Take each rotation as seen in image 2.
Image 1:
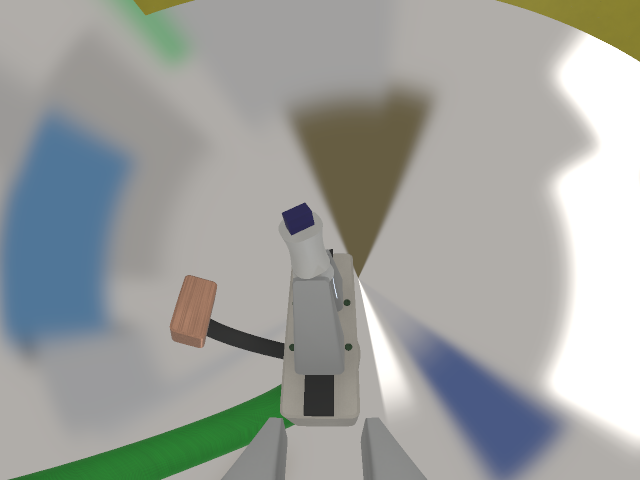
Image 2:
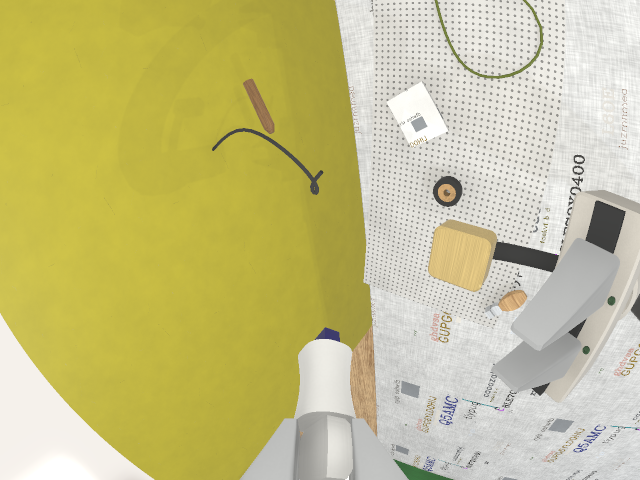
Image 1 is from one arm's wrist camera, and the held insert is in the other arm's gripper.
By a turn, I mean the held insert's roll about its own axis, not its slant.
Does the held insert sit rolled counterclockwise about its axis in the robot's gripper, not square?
no

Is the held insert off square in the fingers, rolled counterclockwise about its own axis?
no
